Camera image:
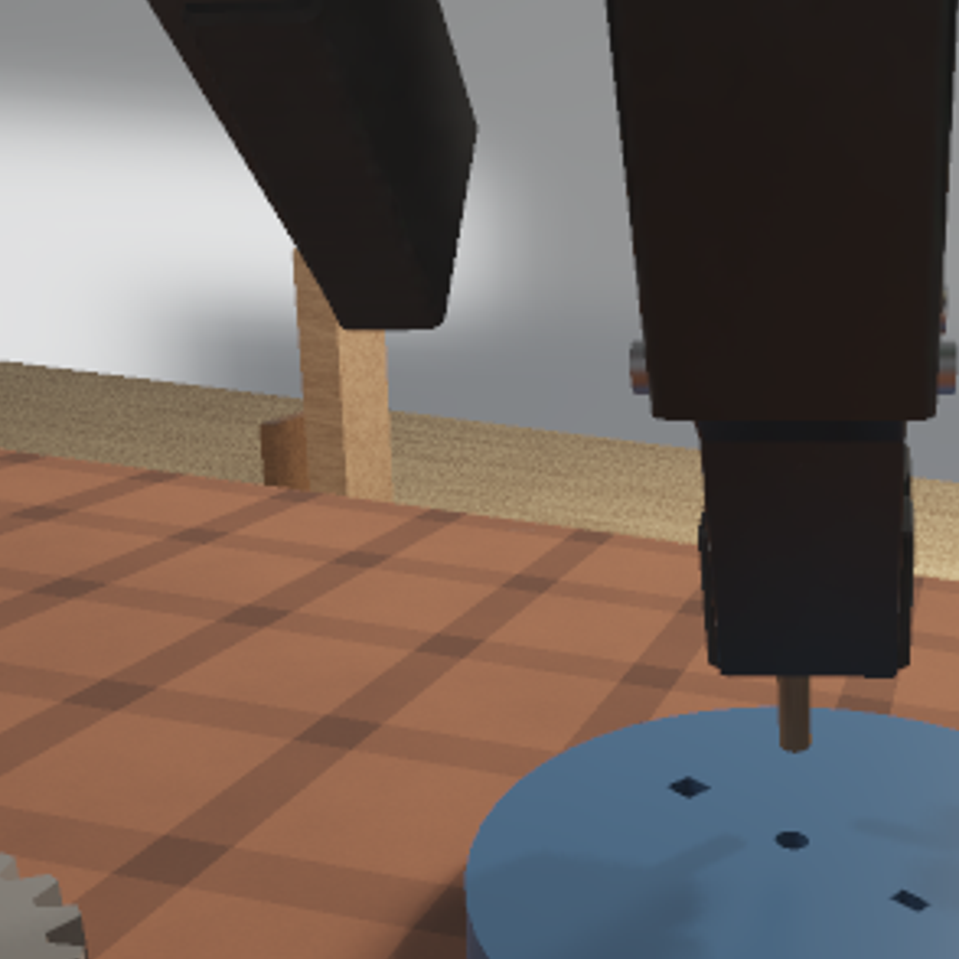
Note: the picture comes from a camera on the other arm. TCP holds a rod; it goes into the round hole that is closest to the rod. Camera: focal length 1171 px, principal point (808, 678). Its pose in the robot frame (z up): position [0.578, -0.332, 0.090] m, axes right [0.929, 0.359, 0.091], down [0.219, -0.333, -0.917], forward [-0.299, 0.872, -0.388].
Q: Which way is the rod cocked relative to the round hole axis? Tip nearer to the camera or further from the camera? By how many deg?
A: Further, 13°
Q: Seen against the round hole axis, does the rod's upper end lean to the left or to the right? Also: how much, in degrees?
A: Left, 6°
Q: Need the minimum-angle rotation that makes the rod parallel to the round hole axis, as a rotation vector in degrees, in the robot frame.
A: [-14, 1, 0]
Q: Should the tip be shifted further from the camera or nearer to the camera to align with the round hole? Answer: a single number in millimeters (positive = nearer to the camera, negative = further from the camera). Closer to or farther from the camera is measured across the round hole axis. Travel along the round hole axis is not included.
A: 6
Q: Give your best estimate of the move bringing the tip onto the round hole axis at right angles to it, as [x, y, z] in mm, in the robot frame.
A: [2.6, -5.2, 0.0]
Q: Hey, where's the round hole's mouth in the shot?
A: (791, 840)
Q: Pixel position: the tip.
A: (795, 742)
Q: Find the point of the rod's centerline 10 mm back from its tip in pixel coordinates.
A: (793, 680)
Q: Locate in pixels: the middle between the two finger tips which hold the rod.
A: (812, 615)
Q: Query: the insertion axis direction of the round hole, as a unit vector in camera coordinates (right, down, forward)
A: [-0.09, 0.92, 0.39]
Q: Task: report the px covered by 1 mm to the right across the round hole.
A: 7.7
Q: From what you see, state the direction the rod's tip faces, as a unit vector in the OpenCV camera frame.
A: [0.02, 0.81, 0.58]
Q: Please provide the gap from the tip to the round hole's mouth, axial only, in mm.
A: 11 mm
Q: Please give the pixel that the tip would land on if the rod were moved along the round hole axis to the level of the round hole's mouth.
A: (788, 817)
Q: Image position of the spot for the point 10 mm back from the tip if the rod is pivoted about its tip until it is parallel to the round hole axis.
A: (802, 672)
